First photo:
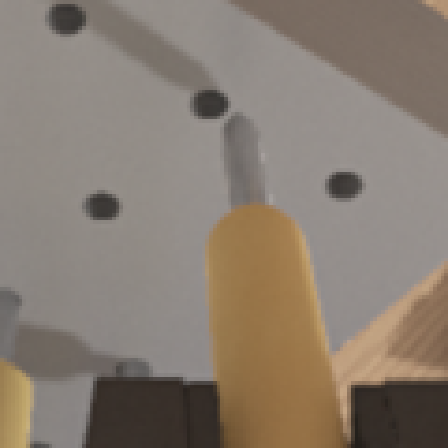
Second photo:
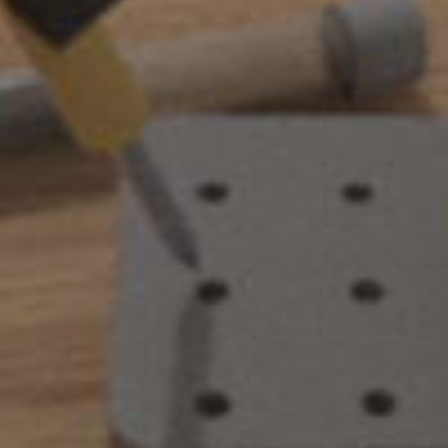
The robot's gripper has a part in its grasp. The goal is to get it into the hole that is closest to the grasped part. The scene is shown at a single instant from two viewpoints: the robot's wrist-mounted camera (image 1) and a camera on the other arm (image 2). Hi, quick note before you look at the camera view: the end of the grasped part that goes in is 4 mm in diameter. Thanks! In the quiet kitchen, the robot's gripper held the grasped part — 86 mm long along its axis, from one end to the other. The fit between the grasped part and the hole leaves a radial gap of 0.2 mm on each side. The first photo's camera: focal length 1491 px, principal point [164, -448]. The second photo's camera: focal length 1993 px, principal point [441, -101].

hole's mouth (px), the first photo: [209, 105]
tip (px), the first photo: [236, 113]
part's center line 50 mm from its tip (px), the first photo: [271, 366]
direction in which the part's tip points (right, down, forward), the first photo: [0.00, 0.00, 1.00]
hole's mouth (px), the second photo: [212, 291]
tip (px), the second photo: [198, 271]
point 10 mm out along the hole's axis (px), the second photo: [214, 229]
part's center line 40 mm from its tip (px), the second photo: [88, 81]
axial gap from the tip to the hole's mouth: 1.2 mm
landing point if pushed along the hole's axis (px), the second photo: [197, 278]
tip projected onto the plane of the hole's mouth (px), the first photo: [236, 105]
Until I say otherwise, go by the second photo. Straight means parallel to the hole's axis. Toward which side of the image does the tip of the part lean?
Right
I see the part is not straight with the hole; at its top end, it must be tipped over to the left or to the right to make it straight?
It must be tipped to the right.
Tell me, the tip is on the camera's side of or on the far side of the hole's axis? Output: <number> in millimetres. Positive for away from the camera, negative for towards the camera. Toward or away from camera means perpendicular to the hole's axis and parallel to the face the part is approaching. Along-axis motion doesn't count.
2.3
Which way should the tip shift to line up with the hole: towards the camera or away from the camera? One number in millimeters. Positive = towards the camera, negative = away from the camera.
2.3
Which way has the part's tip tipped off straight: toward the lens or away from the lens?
Away from the lens, by 16°.
